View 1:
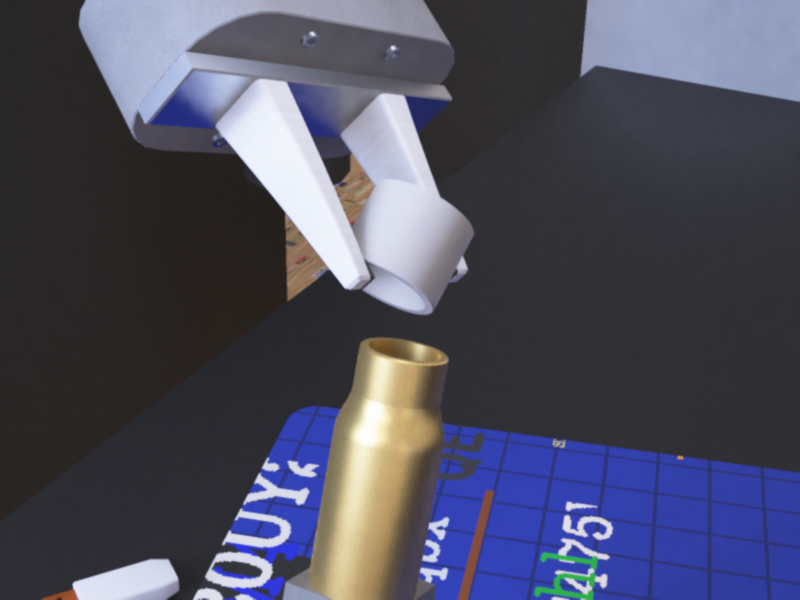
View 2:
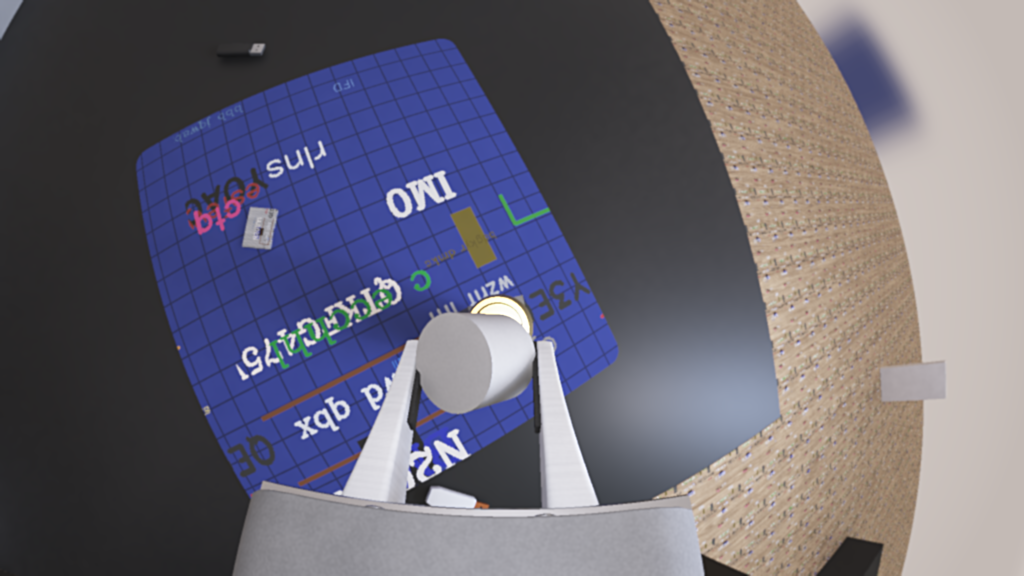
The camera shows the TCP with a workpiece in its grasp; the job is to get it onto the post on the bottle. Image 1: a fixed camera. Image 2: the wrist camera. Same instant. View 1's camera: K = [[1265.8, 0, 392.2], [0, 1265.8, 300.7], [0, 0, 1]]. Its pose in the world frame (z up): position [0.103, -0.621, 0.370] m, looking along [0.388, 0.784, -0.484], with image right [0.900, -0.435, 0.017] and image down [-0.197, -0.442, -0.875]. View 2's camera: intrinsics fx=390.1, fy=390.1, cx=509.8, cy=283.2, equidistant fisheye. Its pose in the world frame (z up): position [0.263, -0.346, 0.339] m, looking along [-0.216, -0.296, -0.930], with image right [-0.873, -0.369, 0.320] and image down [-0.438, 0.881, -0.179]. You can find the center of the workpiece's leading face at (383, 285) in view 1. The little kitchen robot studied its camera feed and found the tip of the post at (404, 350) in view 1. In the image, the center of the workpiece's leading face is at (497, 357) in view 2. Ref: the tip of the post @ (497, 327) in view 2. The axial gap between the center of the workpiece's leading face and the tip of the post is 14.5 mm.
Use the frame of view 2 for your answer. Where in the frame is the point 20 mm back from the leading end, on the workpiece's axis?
(458, 362)

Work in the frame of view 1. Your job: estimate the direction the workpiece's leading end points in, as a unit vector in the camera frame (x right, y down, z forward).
[-0.46, 0.85, -0.27]

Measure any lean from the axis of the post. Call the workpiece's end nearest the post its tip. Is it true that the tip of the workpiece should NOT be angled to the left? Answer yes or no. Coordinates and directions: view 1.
yes

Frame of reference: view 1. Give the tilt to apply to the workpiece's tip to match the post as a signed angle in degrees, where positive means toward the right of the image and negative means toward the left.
+18°

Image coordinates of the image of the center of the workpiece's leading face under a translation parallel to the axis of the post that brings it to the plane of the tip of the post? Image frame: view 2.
(498, 354)

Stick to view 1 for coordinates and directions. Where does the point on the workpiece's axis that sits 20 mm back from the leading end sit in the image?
(418, 221)

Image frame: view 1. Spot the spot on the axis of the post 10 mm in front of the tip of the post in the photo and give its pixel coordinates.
(411, 312)

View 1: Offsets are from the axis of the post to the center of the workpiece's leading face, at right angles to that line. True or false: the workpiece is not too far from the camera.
False

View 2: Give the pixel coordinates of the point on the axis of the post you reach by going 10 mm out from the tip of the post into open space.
(496, 327)

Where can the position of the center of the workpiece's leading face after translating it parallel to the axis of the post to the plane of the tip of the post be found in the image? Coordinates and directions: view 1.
(374, 339)

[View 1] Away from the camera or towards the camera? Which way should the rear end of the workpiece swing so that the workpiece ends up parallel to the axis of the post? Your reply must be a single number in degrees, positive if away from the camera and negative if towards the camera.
-28

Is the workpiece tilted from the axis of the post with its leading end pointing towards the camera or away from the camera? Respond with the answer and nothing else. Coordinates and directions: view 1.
Towards

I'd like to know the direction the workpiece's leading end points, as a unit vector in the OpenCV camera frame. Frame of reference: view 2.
[0.54, 0.07, 0.84]
